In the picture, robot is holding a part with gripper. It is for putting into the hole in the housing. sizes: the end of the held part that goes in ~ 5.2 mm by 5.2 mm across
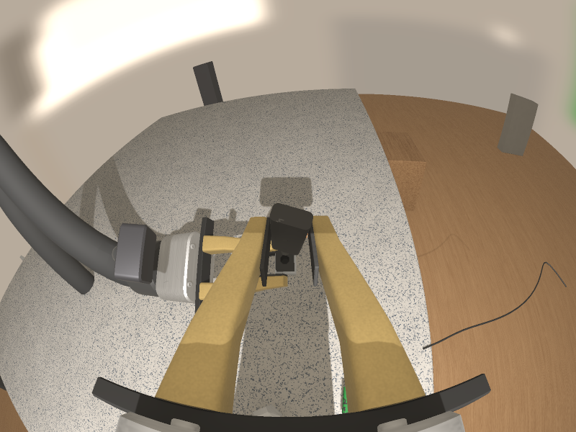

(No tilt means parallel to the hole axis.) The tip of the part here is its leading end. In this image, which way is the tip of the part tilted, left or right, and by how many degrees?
Left, 4 degrees

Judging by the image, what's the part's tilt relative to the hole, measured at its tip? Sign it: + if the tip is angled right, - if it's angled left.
-4°

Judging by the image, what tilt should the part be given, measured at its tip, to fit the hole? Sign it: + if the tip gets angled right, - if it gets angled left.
4°

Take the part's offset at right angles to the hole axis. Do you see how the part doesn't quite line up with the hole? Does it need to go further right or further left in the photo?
It needs to go further left.

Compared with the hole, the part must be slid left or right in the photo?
Left

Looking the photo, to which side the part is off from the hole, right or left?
Right
